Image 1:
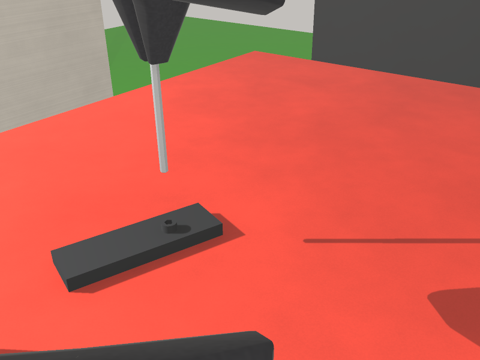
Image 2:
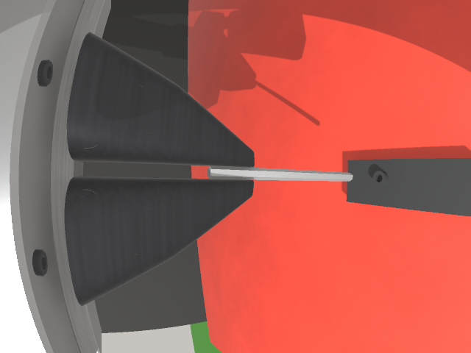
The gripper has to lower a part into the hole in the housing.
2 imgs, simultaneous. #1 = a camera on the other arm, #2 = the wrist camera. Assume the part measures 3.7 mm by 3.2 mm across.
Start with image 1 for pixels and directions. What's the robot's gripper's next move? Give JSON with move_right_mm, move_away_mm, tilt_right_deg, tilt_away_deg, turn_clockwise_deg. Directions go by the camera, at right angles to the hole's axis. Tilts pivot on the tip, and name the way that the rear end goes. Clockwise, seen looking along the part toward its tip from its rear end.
{"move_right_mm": 0.0, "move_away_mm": 0.1, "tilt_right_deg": 0, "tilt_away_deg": 0, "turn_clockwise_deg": 0}
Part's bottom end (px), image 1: (164, 171)
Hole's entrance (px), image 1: (168, 222)
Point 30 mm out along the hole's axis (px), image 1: (163, 166)
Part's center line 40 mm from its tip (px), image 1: (156, 86)
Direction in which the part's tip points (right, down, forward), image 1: [0.01, 0.89, 0.46]
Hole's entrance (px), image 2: (378, 178)
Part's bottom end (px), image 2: (350, 177)
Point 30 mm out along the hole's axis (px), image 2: (346, 177)
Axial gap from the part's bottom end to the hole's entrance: 27.5 mm
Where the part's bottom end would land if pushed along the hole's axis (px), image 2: (379, 178)
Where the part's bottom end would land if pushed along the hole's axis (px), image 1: (168, 222)
